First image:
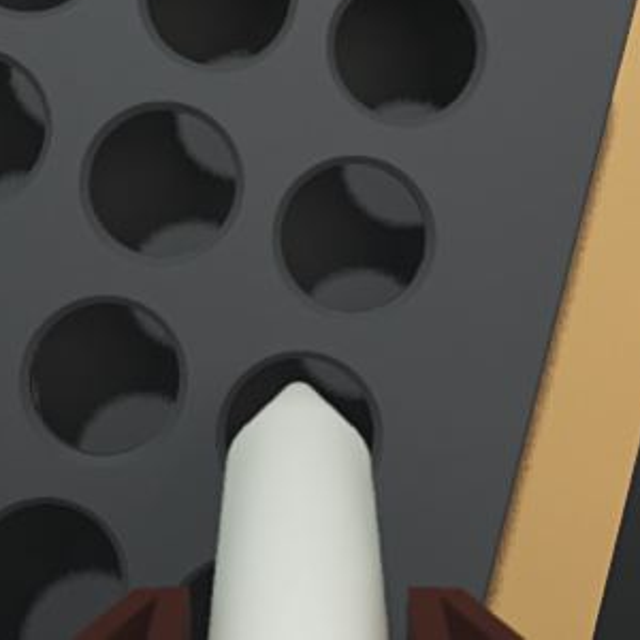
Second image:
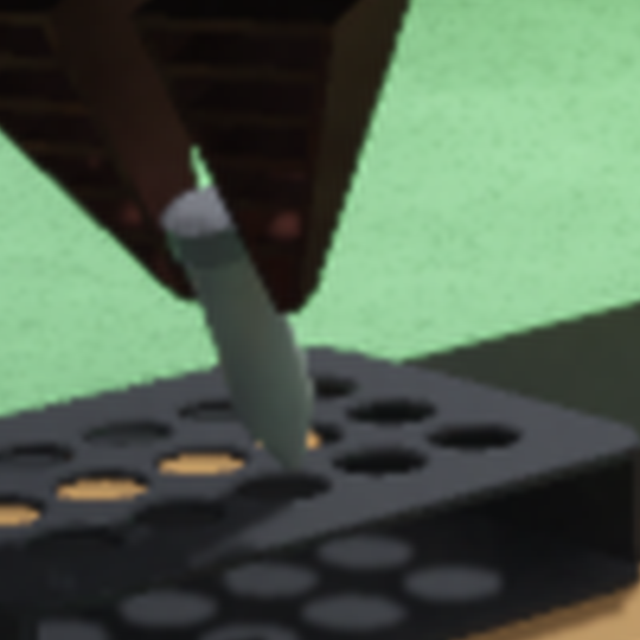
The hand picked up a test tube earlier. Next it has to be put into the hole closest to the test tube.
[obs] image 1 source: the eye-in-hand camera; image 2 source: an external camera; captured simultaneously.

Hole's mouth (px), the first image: [299, 436]
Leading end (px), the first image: [298, 396]
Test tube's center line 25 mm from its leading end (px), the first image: [298, 580]
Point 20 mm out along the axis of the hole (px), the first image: [307, 495]
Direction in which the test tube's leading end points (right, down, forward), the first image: [0.00, -0.27, 0.96]
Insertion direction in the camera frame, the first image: [-0.03, 0.10, 0.99]
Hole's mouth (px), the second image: [280, 485]
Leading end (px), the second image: [294, 465]
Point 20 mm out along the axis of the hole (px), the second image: [275, 361]
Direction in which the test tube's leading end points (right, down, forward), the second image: [0.30, 0.89, 0.34]
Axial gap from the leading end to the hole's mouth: 2.1 mm
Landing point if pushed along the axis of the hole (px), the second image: [295, 478]
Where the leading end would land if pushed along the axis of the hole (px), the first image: [298, 392]
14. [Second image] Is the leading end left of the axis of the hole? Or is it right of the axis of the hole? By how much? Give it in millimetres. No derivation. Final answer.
Right, 2.3 mm
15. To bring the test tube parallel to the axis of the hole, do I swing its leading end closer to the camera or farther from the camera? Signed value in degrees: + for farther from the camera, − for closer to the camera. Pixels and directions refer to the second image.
-17
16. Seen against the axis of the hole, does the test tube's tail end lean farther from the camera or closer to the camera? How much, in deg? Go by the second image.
Closer, 17 degrees
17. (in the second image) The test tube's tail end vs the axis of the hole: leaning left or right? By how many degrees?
Left, 13 degrees
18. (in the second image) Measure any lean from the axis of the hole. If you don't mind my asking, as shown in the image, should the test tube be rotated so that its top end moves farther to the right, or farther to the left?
Its top end should move 13° farther to the right.
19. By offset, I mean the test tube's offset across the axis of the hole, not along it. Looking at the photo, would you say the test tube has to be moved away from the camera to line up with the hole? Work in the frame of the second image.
No
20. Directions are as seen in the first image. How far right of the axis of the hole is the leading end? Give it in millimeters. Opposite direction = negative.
-0.2
